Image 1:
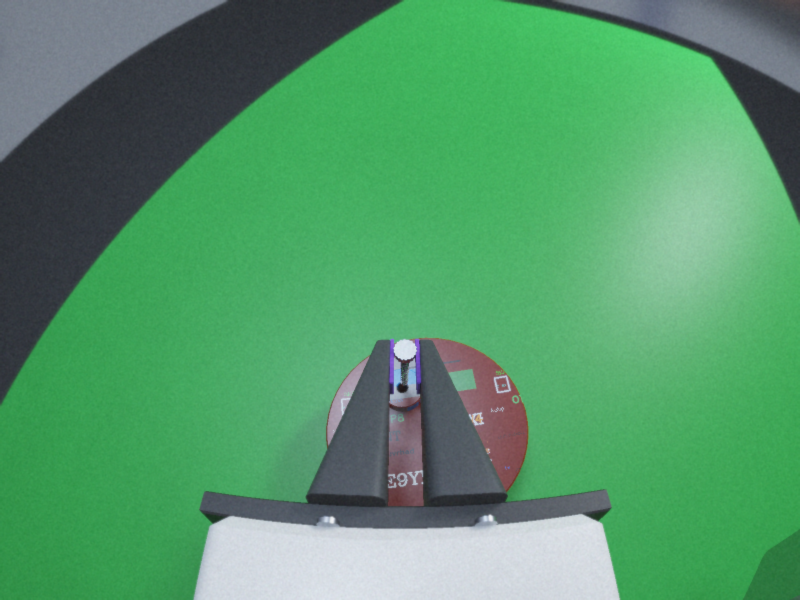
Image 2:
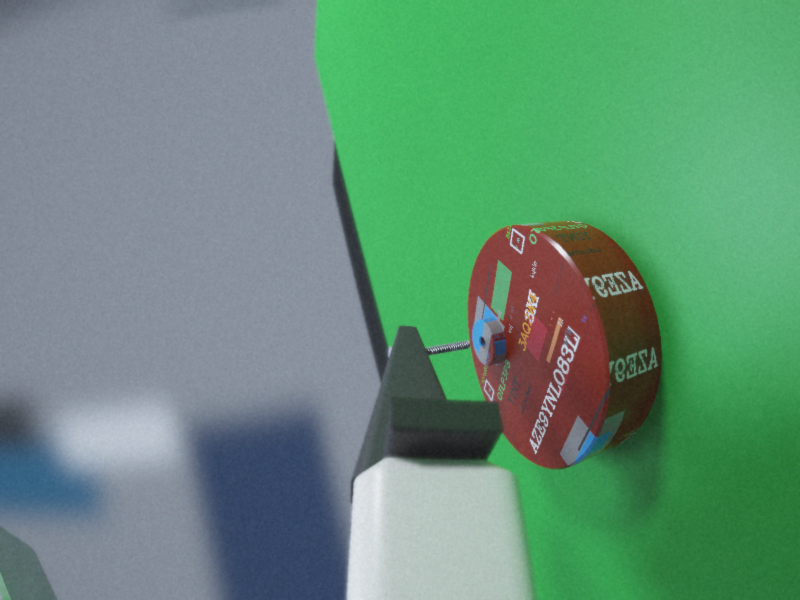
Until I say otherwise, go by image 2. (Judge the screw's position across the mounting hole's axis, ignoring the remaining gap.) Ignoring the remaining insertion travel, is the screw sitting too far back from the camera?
No.
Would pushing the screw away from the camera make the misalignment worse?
No
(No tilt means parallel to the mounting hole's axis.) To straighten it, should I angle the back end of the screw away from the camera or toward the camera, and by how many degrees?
Away from the camera, 3 degrees
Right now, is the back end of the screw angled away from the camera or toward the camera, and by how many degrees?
Toward the camera, 3 degrees
